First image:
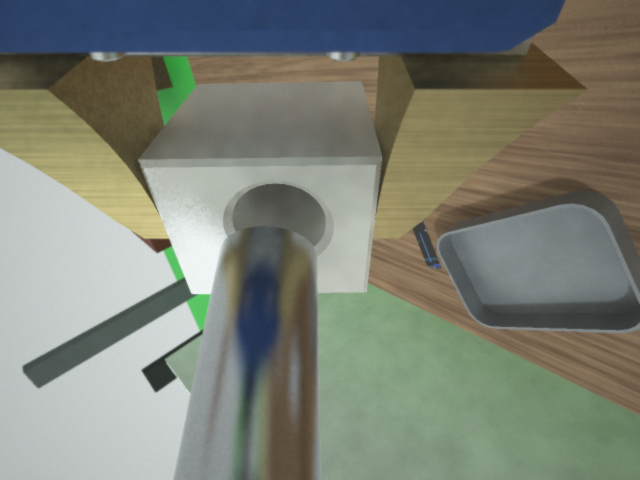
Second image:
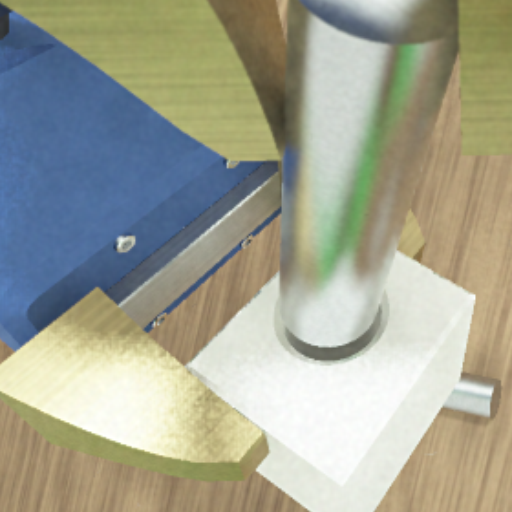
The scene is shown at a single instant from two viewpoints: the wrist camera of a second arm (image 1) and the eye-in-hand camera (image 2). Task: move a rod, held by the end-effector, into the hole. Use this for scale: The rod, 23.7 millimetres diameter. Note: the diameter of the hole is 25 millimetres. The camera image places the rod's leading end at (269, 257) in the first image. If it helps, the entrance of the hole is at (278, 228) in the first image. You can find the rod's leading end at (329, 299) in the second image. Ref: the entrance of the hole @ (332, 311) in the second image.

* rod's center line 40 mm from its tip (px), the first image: (252, 444)
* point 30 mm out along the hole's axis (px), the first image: (265, 324)
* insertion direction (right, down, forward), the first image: [0.00, -0.66, 0.75]
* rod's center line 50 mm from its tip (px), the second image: (350, 179)
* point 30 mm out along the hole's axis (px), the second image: (323, 243)
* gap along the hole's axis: 9.6 mm
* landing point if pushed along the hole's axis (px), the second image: (332, 319)
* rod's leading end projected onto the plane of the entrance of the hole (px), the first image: (273, 232)
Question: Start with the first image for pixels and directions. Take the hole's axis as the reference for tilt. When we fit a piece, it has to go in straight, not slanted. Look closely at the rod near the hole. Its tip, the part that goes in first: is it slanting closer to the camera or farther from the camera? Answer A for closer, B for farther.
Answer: A
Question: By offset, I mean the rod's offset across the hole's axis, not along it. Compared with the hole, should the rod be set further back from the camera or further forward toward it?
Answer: Further forward
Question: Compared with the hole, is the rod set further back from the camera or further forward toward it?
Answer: Further back
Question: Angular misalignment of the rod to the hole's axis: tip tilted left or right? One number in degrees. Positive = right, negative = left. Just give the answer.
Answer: -3
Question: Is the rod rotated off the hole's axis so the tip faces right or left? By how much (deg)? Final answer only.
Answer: left, 3°
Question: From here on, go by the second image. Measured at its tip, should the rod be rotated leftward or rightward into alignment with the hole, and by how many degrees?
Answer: Rightward, 7°
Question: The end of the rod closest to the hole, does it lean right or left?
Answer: It leans left.
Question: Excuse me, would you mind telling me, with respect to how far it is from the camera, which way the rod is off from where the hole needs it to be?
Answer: Too near the camera
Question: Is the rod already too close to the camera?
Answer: Yes
